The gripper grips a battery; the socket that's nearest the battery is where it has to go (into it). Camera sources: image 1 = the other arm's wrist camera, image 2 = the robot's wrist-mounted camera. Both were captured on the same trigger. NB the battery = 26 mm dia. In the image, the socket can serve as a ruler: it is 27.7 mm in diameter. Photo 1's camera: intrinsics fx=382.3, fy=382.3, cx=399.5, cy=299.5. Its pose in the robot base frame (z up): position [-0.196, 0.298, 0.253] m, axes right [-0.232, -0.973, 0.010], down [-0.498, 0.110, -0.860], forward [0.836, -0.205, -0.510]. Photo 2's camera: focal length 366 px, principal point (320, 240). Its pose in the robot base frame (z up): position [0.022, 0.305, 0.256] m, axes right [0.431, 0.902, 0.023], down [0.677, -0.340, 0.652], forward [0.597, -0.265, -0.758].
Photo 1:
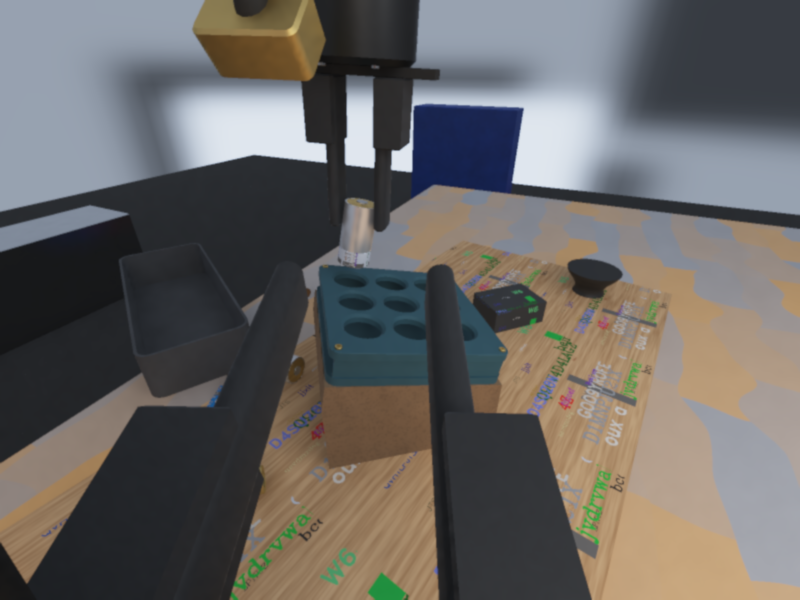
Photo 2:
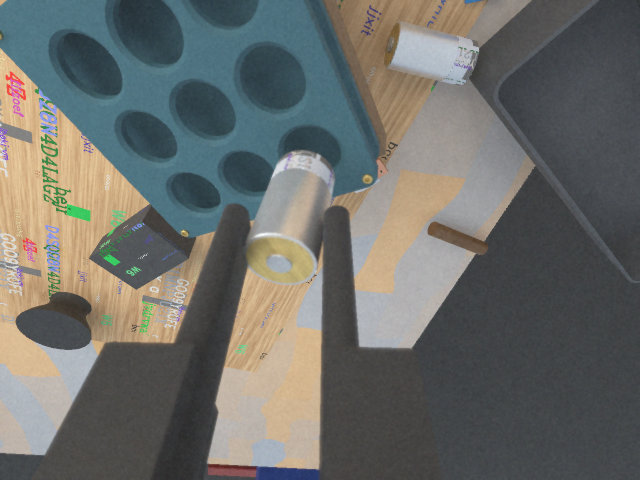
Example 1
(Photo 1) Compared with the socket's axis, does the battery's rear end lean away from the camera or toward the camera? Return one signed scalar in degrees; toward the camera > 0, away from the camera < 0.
0
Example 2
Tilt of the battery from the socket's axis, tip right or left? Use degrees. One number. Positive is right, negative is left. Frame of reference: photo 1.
0
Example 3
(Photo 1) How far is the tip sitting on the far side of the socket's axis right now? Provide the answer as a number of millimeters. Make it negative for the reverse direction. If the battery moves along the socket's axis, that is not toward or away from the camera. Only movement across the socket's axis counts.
-0.1
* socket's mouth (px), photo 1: (350, 278)
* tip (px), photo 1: (353, 261)
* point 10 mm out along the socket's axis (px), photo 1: (352, 268)
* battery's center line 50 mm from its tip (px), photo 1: (361, 202)
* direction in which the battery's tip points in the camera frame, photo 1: [-0.19, 0.87, 0.46]
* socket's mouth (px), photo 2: (311, 155)
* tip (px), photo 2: (305, 175)
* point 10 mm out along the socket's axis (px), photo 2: (307, 168)
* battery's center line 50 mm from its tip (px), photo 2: (279, 261)
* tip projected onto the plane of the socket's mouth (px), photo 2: (311, 155)
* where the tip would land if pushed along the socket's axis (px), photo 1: (350, 278)
